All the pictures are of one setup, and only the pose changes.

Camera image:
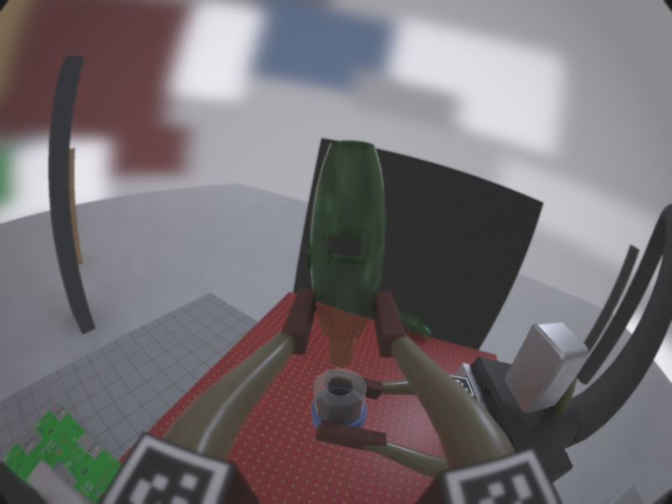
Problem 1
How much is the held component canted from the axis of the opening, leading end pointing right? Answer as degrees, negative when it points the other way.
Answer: -2
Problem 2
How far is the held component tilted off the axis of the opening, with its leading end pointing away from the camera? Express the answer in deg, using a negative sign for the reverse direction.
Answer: -7

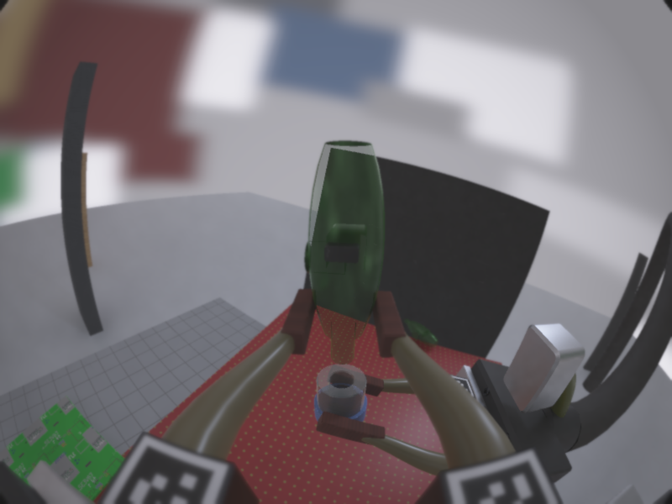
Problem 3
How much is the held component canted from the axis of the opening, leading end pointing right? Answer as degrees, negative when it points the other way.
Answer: 0
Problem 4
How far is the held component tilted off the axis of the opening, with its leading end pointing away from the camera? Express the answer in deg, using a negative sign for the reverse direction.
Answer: 0

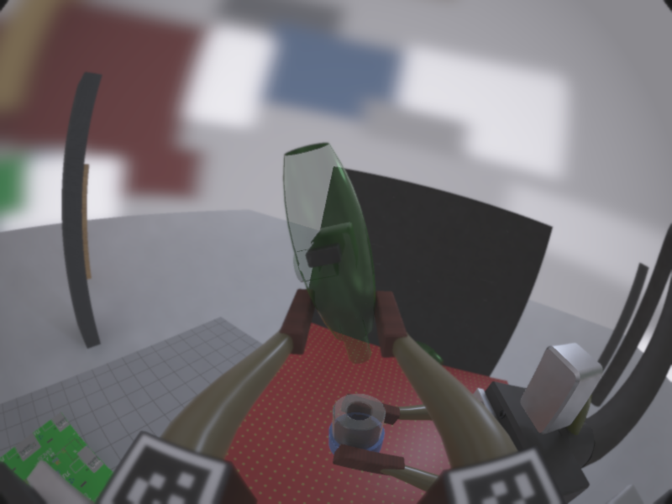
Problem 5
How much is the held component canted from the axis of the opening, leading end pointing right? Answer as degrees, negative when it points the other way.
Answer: 14
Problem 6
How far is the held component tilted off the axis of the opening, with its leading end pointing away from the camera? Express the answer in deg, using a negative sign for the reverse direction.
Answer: 5

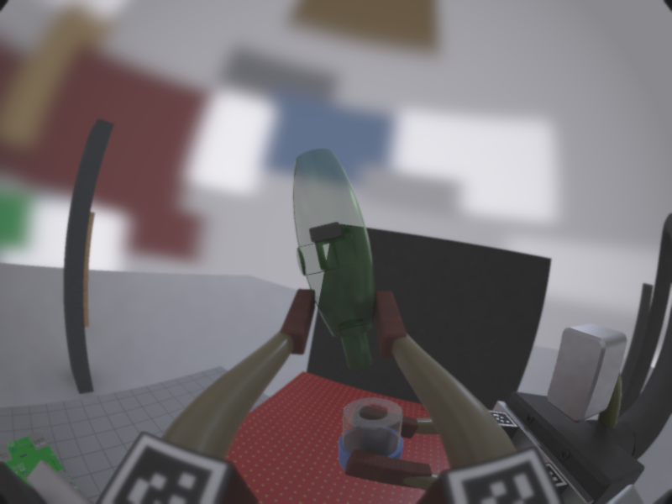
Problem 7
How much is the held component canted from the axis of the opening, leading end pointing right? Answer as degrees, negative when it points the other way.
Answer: 12

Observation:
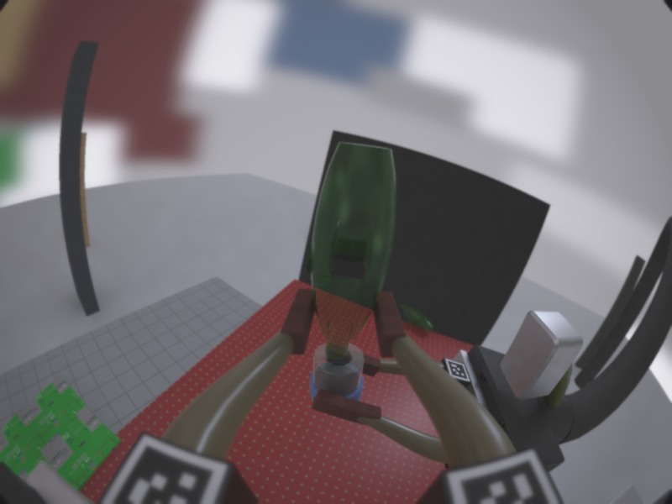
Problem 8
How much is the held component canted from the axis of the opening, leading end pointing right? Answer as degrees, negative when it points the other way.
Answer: -3
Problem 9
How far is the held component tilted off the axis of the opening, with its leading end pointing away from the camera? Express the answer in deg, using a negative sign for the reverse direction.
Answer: 5

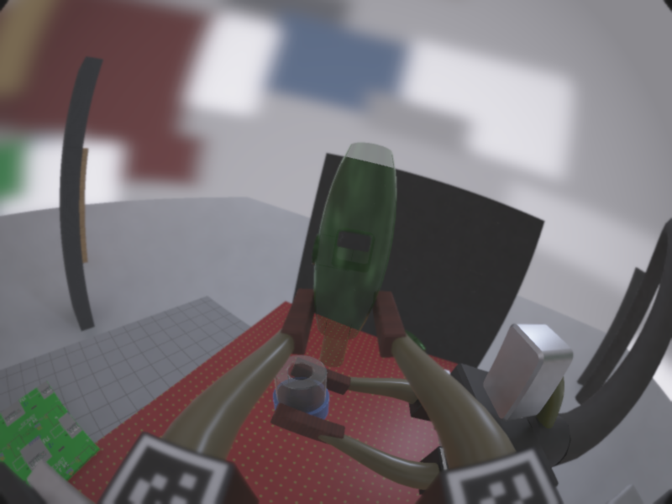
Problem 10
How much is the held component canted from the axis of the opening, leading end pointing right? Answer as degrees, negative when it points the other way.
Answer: -7
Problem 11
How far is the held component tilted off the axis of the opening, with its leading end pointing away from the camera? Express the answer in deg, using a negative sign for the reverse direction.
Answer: -6

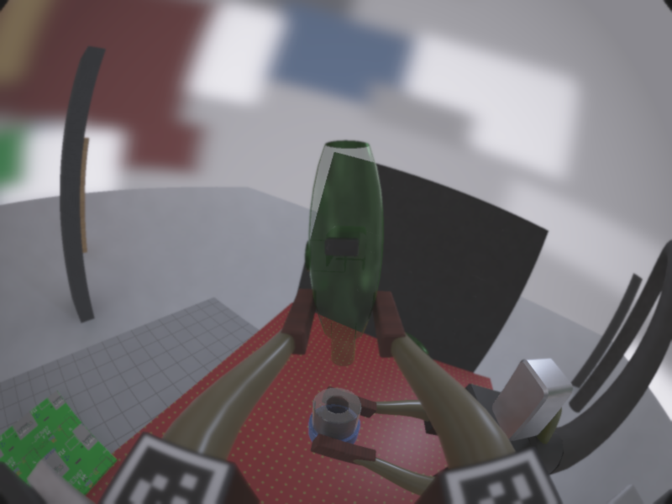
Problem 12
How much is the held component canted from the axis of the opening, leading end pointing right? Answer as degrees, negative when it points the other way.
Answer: 4
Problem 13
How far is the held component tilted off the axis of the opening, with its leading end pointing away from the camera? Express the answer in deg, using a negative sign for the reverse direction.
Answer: -4
